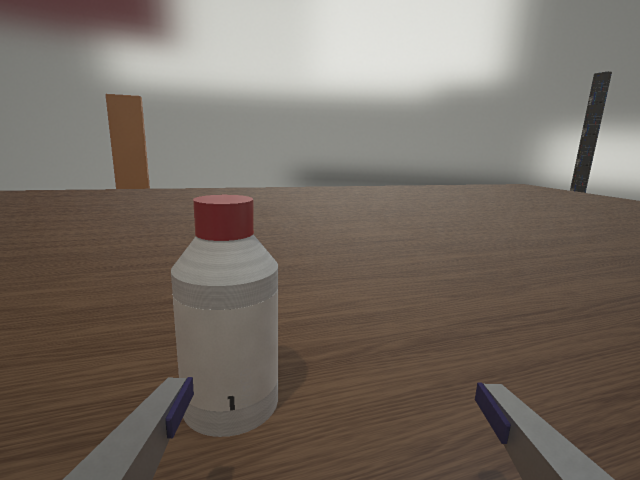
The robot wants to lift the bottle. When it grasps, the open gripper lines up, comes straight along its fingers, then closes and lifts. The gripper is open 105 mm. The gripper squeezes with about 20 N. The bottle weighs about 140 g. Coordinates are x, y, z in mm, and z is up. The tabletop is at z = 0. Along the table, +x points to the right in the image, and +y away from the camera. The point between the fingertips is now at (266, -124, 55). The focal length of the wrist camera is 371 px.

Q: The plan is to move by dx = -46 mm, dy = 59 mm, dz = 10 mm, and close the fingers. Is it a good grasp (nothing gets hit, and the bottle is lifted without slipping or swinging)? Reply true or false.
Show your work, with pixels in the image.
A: Open fingertips: (141, 292) and (345, 297)
Their height above the table: 65 mm
Way in: clear.
The fingers overlap it by 26 mm from their tips.
Width at the pads: 51 mm
Once gripped, the pads press on it about 5° from head-on.
Weight: about 140 g
Center of mass: (228, 323)
The pads can hold that.
Answer: true
